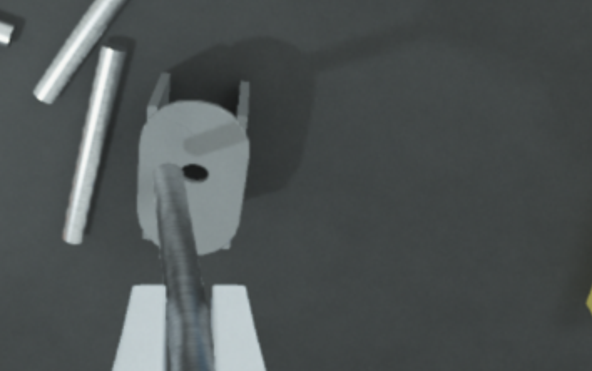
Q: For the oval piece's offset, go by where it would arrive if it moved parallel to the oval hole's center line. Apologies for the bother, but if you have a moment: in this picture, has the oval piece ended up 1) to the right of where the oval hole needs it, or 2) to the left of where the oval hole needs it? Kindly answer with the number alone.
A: 2
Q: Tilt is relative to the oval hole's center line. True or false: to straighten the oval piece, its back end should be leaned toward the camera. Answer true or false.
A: false
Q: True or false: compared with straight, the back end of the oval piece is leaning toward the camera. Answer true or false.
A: true
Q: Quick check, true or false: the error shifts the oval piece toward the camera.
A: True
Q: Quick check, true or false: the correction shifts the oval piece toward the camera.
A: False
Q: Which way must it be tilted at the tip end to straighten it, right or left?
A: right
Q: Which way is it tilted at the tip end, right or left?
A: left
